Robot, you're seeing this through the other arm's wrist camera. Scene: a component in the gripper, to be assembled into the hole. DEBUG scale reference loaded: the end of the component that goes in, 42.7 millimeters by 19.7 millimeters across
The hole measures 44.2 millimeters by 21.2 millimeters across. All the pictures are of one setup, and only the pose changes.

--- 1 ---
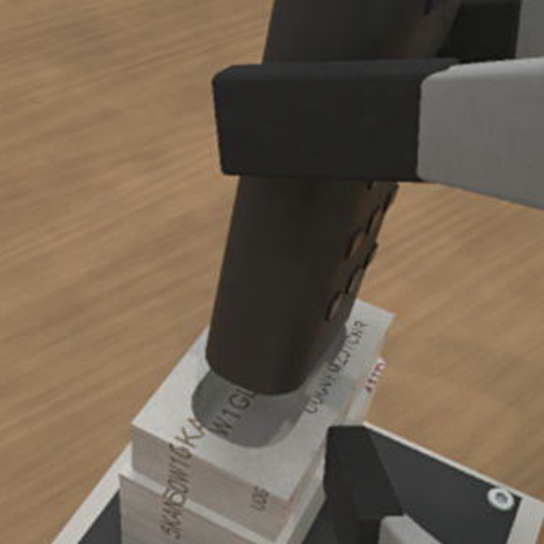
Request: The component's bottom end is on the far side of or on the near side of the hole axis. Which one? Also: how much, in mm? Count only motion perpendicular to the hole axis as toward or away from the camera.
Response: Far side, 2.3 mm

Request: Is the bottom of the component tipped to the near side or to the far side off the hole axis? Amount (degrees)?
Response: Near side, 11°

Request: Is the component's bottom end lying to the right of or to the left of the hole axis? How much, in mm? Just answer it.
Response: Right, 0.4 mm

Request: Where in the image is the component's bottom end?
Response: (281,333)

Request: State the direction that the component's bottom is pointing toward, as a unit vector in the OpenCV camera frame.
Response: [-0.16, 0.71, 0.68]

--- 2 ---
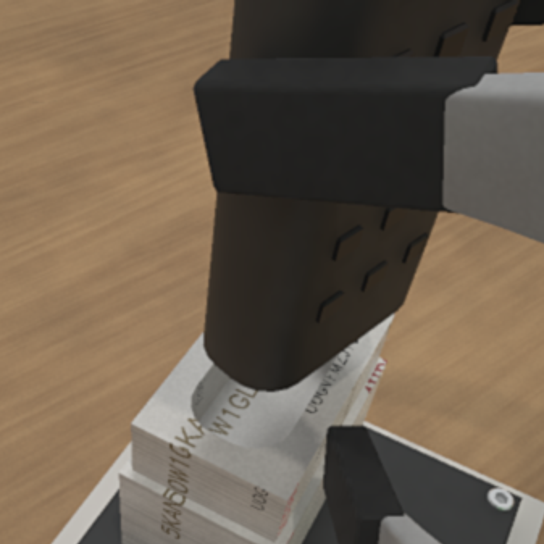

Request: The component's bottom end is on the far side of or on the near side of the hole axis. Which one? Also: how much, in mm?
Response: Near side, 5.2 mm

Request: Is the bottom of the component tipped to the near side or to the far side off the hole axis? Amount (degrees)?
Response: 0°

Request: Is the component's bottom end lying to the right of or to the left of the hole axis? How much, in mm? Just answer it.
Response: Right, 4.6 mm

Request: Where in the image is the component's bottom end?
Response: (307,318)

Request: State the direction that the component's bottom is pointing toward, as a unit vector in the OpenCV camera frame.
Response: [-0.07, 0.59, 0.80]

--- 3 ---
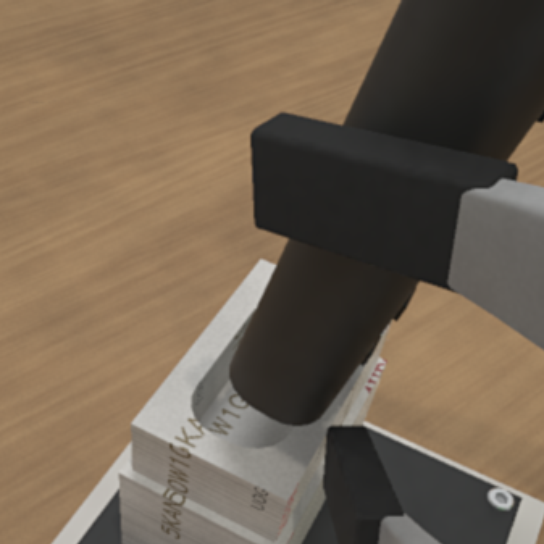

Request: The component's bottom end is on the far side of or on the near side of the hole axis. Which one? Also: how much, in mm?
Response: Near side, 1.4 mm

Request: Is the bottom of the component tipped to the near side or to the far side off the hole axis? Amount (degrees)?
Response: Far side, 3°

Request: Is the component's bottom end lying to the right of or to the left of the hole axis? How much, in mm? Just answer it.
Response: Right, 5.3 mm

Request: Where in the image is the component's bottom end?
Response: (305,340)

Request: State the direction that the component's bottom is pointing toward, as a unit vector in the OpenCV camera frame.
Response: [-0.25, 0.50, 0.83]

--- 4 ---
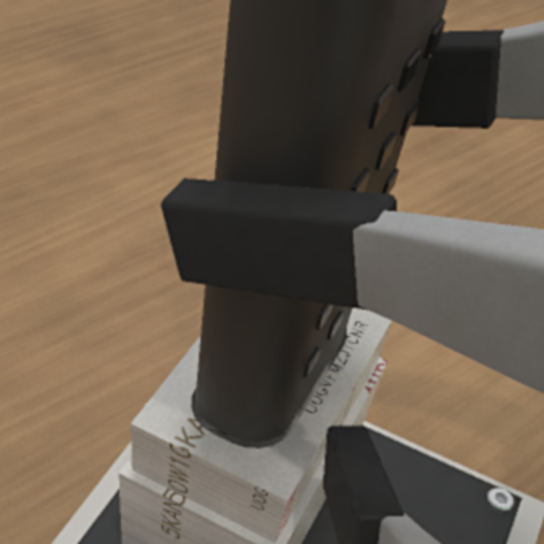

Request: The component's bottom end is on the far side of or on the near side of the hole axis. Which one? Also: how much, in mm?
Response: 0.0 mm

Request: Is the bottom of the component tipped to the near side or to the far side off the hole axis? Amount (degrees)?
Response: 0°

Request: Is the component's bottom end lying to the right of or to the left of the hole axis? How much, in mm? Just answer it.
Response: 0.0 mm

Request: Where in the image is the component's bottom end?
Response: (272,364)

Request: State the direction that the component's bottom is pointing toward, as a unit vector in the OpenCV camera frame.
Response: [-0.07, 0.59, 0.80]

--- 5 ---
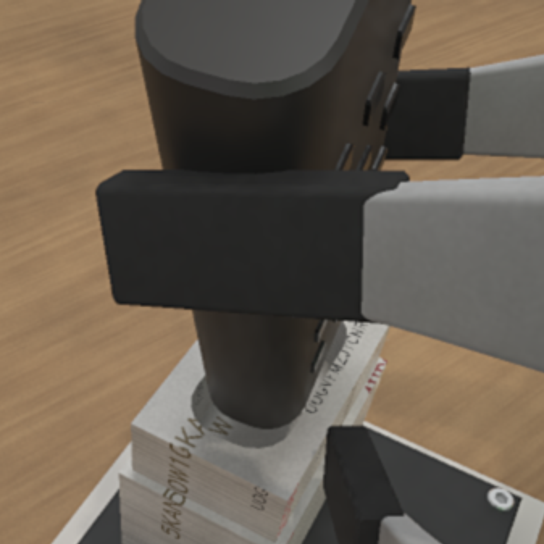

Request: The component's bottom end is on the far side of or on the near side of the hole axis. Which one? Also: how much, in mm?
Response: Far side, 2.1 mm

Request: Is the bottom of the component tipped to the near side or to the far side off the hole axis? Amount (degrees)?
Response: Far side, 18°

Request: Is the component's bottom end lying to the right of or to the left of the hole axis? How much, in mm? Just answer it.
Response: Right, 0.8 mm

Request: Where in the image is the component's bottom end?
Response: (283,331)

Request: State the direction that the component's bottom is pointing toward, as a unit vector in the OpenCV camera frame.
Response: [0.08, 0.33, 0.94]

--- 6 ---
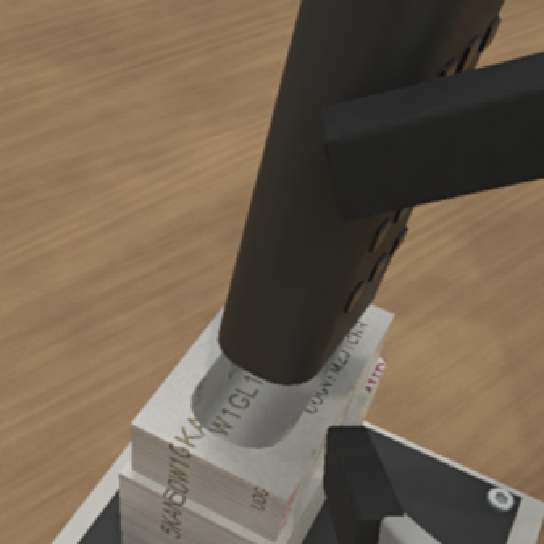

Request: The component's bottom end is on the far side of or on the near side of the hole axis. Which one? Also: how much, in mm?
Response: Far side, 1.4 mm

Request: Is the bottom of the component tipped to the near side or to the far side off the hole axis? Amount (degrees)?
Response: Near side, 5°

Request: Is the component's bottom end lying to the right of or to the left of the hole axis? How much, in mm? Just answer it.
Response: Right, 3.2 mm

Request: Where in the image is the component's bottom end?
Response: (299,315)

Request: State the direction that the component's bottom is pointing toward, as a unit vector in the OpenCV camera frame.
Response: [-0.18, 0.64, 0.75]
